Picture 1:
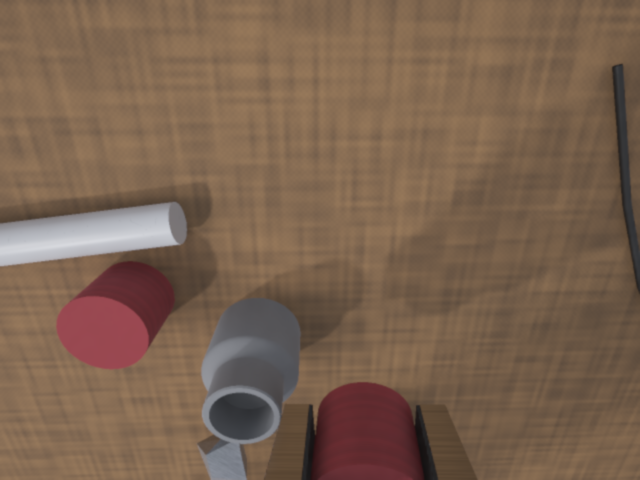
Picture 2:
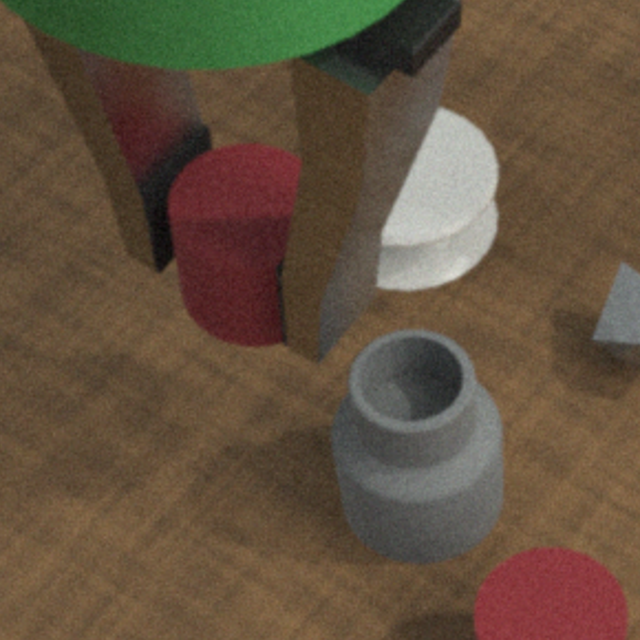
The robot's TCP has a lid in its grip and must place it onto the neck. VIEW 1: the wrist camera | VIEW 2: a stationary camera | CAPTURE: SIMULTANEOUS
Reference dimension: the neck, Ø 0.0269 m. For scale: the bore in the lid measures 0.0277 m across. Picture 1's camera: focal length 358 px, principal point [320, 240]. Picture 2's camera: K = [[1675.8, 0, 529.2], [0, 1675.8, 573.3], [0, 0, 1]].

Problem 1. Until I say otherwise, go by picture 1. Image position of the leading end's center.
[364, 417]
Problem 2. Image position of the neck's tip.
[241, 417]
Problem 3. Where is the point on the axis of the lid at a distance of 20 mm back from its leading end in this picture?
[366, 476]
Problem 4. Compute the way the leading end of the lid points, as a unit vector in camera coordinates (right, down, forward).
[0.08, -0.38, 0.92]
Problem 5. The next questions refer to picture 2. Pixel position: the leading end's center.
[255, 286]
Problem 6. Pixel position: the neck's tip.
[411, 378]
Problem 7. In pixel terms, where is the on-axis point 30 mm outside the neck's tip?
[402, 287]
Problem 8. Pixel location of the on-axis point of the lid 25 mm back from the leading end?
[249, 213]
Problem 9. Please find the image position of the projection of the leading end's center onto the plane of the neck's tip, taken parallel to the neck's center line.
[256, 292]
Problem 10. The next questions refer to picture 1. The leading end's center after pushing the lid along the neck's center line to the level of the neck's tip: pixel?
[363, 412]
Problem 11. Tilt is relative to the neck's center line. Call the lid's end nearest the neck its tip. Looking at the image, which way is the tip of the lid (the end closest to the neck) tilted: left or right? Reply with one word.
right
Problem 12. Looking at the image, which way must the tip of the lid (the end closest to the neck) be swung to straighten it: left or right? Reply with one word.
left
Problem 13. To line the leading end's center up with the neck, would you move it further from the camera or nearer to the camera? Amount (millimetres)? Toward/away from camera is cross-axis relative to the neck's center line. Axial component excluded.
Further, 1.9 mm
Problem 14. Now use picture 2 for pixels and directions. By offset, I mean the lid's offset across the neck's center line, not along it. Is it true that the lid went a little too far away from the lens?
Yes
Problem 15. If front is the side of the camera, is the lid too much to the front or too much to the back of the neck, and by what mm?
Too much to the back, 29.2 mm.
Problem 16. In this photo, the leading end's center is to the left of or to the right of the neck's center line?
Left
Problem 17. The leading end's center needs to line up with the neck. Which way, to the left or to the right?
Right
